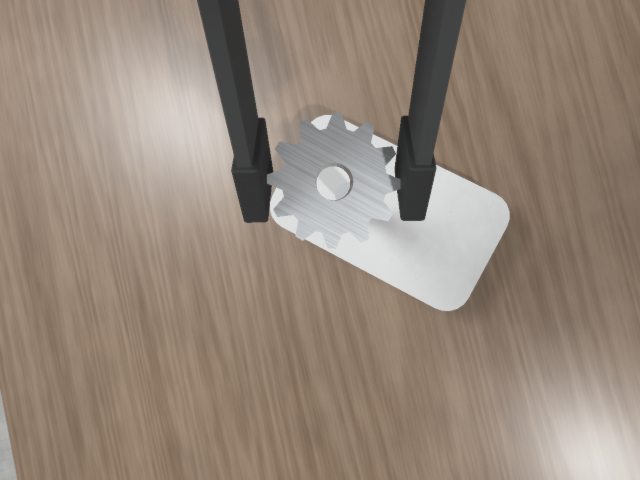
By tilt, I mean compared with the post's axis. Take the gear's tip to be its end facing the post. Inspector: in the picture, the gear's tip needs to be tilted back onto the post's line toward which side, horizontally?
Right
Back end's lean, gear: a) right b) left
a
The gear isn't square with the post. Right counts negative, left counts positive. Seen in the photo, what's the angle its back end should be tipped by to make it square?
9°
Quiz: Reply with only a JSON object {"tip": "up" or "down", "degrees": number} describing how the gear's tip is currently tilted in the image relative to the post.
{"tip": "up", "degrees": 7}
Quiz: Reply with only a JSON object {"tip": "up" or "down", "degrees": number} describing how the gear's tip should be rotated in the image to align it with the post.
{"tip": "down", "degrees": 7}
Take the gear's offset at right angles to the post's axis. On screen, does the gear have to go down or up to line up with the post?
Up
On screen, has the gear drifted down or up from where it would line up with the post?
Down
